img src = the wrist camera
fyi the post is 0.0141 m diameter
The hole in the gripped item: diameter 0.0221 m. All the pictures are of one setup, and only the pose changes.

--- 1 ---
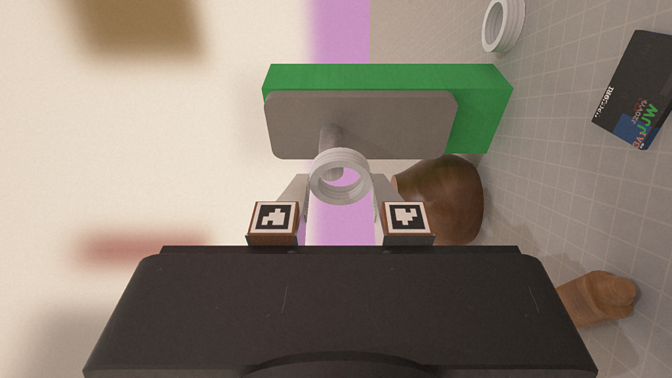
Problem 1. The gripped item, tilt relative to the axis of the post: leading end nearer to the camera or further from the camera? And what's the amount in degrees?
0 degrees
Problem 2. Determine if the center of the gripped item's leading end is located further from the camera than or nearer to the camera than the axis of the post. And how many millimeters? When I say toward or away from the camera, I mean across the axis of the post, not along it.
5.3 mm nearer
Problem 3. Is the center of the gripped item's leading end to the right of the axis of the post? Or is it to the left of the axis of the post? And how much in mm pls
5.1 mm right
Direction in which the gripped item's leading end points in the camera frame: [-0.01, -0.70, 0.71]

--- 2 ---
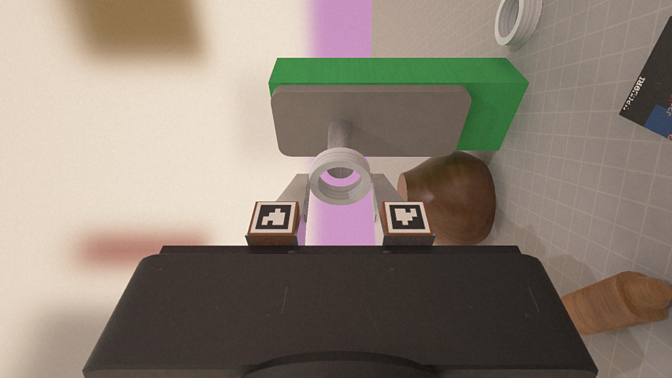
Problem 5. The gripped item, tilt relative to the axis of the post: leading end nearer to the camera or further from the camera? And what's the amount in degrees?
0 degrees
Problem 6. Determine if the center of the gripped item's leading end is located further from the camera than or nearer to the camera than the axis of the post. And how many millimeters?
0.0 mm
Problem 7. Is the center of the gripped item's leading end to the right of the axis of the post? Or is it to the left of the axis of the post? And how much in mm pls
0.0 mm
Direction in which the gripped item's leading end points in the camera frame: [0.00, -0.70, 0.71]

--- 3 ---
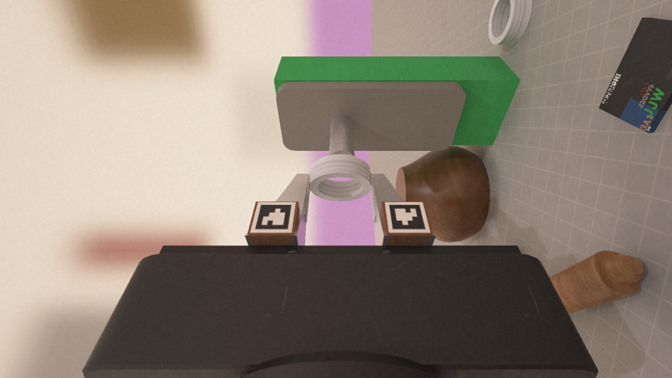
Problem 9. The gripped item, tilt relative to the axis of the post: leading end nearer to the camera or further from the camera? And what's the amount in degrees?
18 degrees nearer
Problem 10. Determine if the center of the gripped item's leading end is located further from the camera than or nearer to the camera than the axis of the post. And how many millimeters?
4.2 mm nearer
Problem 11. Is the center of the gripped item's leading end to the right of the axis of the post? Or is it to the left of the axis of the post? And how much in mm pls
0.9 mm left
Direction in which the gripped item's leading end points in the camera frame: [0.00, -0.89, 0.46]

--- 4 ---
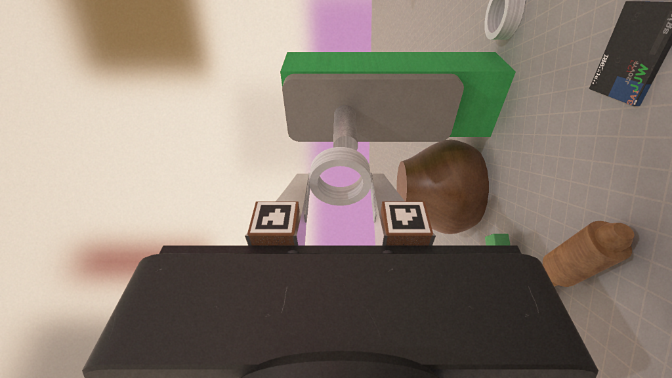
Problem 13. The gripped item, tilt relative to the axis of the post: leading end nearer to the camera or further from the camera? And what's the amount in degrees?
0 degrees
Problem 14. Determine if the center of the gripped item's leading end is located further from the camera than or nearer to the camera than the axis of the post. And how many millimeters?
1.3 mm nearer
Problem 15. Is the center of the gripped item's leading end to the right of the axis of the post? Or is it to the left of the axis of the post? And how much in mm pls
3.0 mm left
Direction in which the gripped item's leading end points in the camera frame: [0.00, -0.68, 0.74]

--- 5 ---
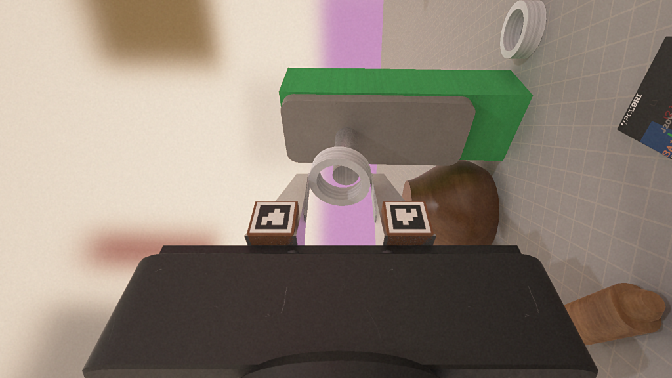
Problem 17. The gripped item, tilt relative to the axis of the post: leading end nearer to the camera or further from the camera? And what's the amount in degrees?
2 degrees further
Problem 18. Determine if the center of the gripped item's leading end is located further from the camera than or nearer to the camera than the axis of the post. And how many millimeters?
5.9 mm nearer
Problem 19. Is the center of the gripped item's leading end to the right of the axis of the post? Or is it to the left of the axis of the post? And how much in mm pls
2.4 mm left
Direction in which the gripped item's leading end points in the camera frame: [0.11, -0.66, 0.74]

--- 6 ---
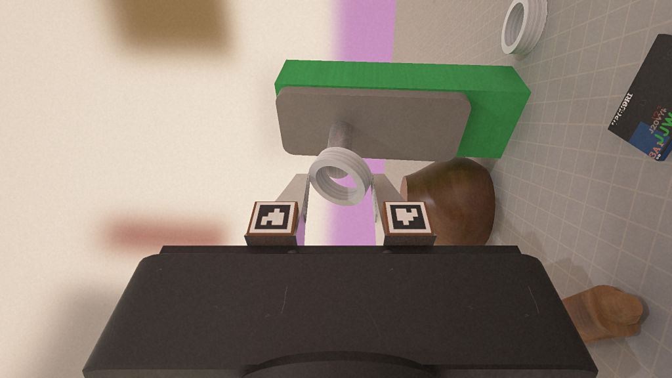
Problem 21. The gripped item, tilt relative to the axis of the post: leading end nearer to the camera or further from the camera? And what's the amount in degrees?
3 degrees nearer
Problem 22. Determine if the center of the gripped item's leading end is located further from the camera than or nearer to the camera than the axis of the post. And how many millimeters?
4.8 mm nearer
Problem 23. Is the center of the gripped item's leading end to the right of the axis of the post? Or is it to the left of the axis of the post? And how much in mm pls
3.8 mm right
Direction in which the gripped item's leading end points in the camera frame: [0.40, -0.66, 0.64]

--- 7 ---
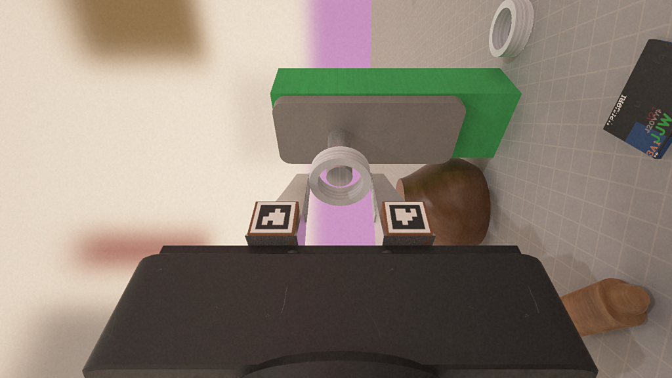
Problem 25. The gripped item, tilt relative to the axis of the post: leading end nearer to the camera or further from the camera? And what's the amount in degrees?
4 degrees further
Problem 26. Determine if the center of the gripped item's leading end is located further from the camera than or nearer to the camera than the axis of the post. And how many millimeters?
7.2 mm nearer
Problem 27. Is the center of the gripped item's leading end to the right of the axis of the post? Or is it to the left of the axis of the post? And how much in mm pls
0.4 mm right
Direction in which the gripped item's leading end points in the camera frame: [0.00, -0.65, 0.76]

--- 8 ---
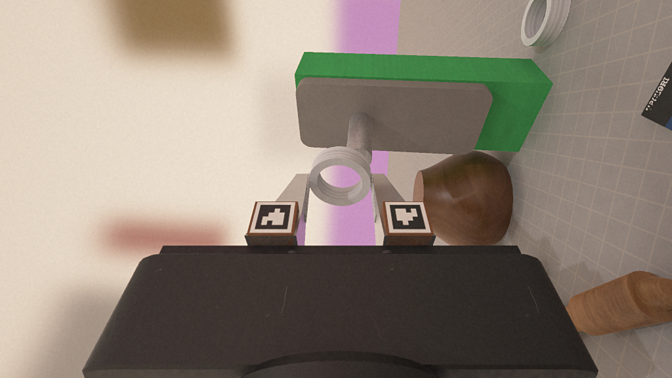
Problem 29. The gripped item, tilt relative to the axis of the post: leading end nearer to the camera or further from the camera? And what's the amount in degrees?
3 degrees further
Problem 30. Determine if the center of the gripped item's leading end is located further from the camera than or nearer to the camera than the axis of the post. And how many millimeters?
0.6 mm further
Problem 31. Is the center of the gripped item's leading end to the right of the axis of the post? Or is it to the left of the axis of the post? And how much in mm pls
8.4 mm left
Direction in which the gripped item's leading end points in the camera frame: [0.09, -0.65, 0.75]
